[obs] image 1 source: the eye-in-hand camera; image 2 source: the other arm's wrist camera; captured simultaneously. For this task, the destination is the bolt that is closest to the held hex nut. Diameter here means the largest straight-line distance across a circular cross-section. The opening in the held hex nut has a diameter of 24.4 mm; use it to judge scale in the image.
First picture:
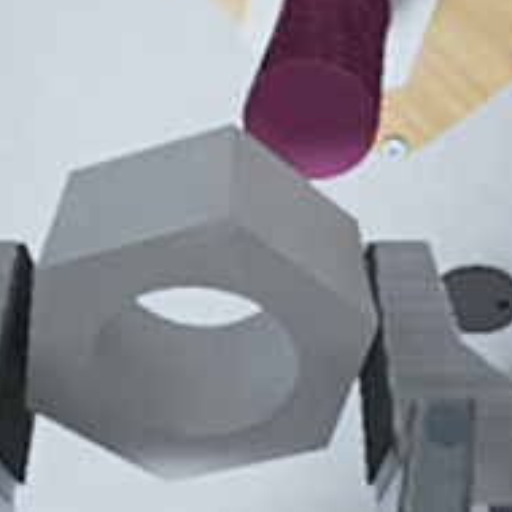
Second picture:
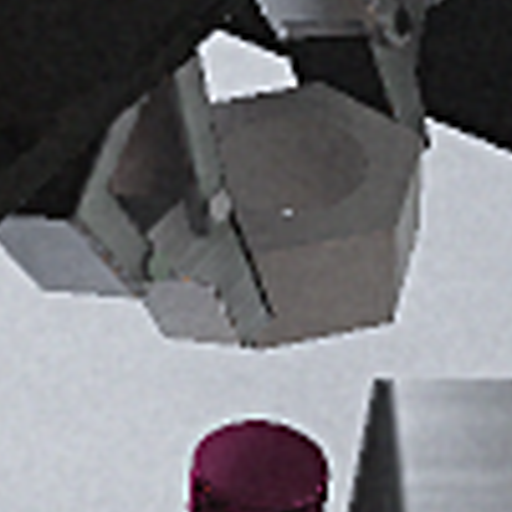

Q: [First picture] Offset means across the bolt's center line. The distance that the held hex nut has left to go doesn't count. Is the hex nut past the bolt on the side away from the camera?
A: Yes
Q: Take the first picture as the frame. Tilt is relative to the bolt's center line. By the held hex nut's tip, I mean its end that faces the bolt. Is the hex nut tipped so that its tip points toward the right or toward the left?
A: Its tip points toward the left.
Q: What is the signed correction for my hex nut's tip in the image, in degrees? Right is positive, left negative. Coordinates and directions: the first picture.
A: 10°
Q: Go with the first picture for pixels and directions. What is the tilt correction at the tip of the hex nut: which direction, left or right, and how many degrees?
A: Right, 10°
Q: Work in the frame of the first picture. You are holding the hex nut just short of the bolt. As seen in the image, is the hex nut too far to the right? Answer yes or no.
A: No
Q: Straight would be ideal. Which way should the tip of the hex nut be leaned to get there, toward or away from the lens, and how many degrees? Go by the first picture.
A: Toward the lens, 4°
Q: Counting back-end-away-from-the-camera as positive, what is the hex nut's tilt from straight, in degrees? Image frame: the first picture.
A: -4 degrees
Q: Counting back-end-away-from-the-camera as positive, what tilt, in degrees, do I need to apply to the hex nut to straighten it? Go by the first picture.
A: 4 degrees
